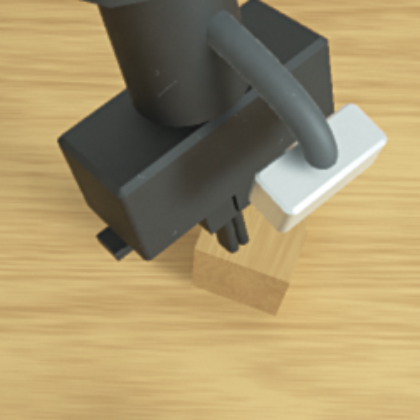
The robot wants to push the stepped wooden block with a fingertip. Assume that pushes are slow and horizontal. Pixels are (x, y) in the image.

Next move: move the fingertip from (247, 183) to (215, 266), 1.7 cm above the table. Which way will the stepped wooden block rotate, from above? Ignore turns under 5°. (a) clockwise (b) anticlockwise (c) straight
b
